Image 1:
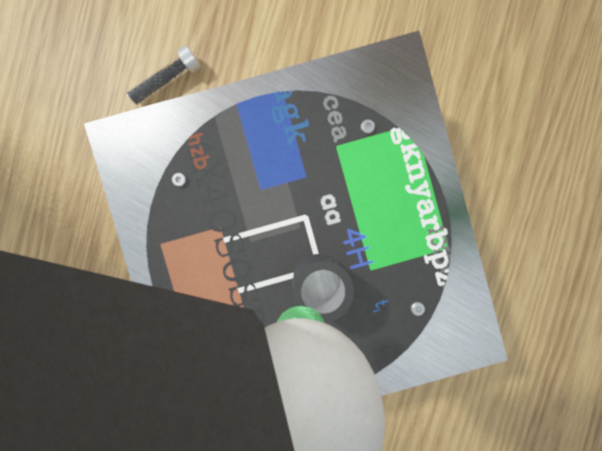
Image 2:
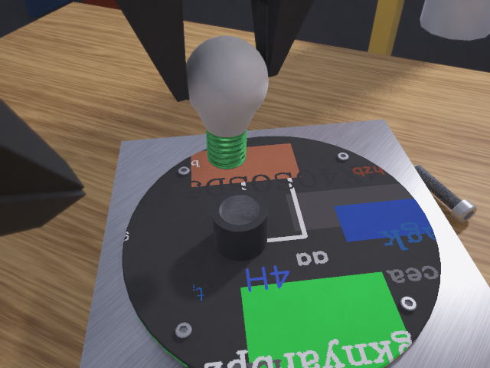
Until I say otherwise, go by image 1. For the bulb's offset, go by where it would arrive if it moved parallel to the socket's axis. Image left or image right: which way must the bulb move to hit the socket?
Image right

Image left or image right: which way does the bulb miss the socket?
Image left

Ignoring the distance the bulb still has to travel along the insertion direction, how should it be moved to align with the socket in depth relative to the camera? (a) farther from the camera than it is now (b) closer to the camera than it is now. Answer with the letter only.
b

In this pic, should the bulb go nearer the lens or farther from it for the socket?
Nearer

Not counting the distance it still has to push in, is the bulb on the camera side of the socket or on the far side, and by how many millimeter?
On the far side, 3.7 mm.

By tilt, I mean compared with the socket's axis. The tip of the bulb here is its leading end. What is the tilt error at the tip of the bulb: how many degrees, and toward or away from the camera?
3° away from the camera
